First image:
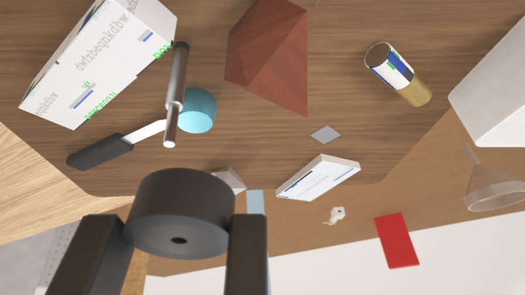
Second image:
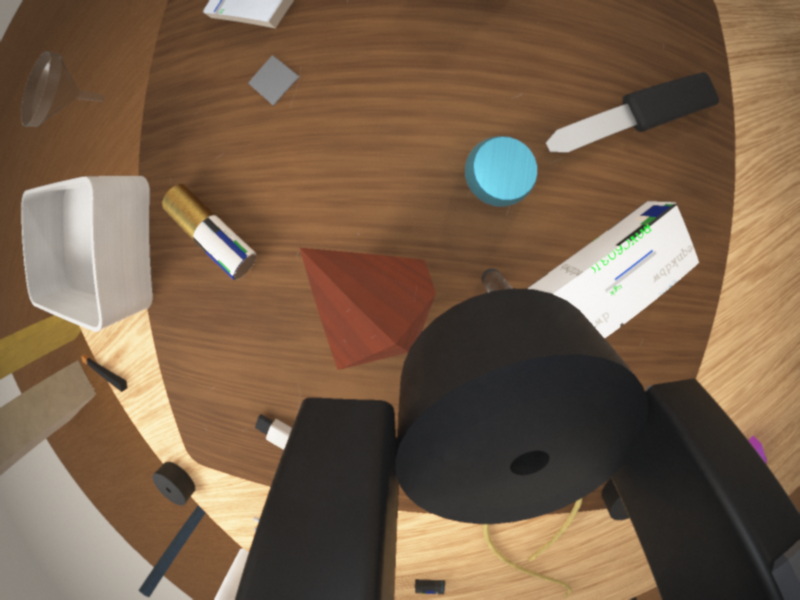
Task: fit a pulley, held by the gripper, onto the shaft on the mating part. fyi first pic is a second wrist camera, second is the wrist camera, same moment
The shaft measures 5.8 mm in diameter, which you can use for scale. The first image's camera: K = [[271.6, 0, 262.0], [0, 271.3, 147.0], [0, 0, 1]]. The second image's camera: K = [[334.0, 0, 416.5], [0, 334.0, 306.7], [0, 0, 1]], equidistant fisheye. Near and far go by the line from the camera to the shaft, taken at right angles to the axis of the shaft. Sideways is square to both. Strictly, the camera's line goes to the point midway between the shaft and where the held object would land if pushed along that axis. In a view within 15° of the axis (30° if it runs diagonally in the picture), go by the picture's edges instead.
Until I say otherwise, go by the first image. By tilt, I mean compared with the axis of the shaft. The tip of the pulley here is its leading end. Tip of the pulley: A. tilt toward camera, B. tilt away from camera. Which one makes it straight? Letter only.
A
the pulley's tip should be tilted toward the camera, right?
yes
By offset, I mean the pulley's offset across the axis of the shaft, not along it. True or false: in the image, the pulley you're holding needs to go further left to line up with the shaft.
True
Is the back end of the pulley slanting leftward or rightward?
It slants leftward.
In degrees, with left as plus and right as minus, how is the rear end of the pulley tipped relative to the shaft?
+7.0°
